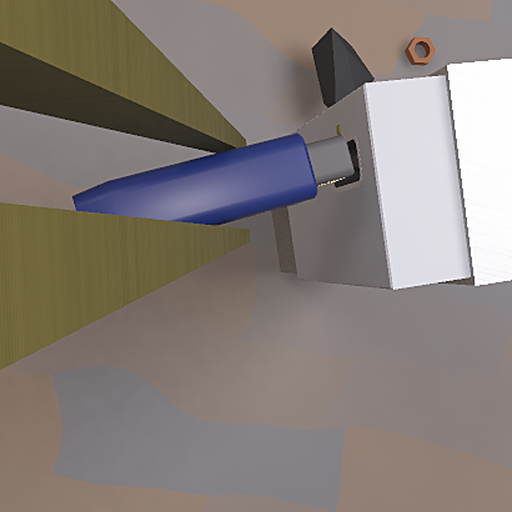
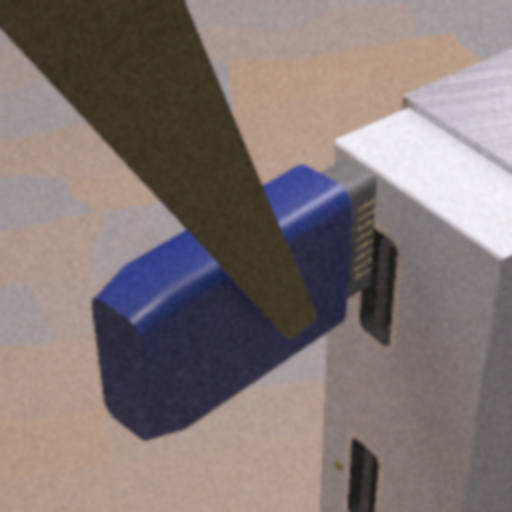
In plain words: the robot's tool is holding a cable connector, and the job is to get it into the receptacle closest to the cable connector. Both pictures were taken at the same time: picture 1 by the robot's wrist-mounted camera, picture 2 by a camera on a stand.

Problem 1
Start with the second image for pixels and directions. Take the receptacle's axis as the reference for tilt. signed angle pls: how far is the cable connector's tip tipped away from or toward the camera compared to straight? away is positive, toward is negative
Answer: +5°

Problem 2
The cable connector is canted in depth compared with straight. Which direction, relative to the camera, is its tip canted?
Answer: Away from the camera

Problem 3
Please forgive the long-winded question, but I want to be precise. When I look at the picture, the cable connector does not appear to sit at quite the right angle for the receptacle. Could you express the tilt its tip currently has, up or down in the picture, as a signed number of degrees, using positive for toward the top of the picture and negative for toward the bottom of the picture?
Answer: +5°

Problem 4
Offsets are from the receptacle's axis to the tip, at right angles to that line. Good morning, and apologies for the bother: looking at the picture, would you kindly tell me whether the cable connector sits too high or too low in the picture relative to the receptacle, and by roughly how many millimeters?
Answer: Too high, by 10.0 mm

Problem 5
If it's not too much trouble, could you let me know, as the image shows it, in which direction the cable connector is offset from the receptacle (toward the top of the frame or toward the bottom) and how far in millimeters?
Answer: Toward the top of the frame, 10.0 mm

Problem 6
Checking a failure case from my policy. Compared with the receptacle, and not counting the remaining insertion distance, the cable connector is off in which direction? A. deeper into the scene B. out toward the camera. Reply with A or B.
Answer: B

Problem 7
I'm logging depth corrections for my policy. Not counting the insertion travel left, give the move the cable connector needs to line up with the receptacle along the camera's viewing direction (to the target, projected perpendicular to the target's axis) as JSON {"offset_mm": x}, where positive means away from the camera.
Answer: {"offset_mm": 10.4}

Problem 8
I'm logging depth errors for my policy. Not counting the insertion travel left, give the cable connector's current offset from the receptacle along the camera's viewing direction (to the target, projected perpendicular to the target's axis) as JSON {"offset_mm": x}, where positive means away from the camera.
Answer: {"offset_mm": -10.4}
